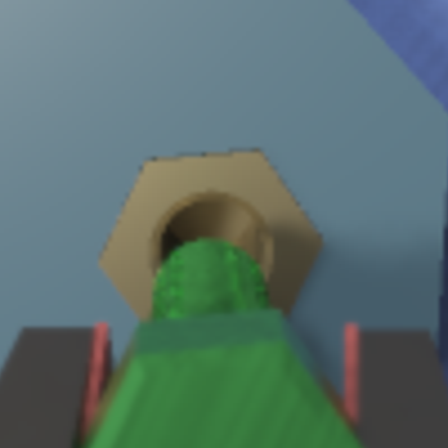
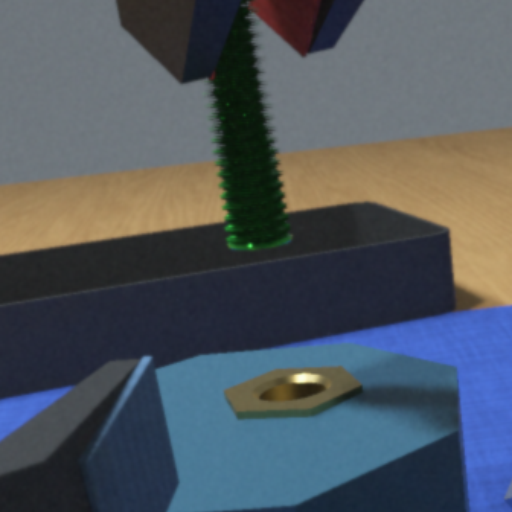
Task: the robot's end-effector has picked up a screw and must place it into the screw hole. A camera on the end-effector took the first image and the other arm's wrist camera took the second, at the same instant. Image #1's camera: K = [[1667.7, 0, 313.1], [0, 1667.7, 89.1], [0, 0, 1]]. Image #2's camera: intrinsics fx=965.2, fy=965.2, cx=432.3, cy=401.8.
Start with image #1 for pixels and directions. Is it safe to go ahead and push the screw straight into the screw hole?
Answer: No. Move the screw 0.5 mm right and 1.6 mm down in the image. Then push it straight in.
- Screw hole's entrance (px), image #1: x=211, y=252
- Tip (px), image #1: x=209, y=292
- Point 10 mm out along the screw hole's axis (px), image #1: x=213, y=275
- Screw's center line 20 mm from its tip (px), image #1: x=213, y=357
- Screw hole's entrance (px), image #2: x=292, y=387
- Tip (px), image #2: x=260, y=243
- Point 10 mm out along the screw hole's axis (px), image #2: x=282, y=326
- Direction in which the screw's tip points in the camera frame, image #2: [0.09, 0.93, 0.34]
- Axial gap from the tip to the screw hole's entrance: 22.9 mm
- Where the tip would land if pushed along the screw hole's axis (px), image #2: x=283, y=386
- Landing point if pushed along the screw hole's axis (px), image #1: x=206, y=236
